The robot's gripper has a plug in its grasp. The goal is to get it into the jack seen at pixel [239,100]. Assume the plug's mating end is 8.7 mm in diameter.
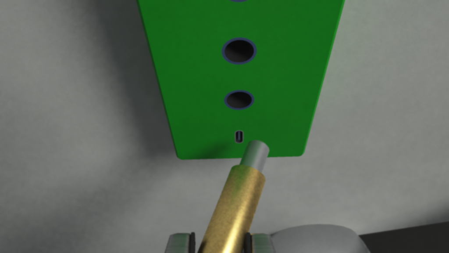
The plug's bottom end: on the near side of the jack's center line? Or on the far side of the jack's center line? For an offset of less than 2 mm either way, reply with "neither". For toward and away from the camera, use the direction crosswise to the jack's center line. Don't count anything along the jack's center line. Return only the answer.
far side
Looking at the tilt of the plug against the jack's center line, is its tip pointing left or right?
right
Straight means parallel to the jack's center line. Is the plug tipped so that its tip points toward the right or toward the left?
Its tip points toward the right.
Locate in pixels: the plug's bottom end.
(259, 144)
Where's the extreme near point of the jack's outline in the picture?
(238, 91)
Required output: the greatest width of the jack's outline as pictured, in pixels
25
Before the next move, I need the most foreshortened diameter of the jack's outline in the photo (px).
17
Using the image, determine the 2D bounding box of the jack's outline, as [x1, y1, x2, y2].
[226, 91, 251, 108]
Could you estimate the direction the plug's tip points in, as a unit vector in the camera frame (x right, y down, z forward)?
[0.33, -0.76, 0.56]
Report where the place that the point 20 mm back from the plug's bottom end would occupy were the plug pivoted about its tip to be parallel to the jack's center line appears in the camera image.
(263, 192)
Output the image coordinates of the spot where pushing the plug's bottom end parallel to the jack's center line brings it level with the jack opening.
(257, 121)
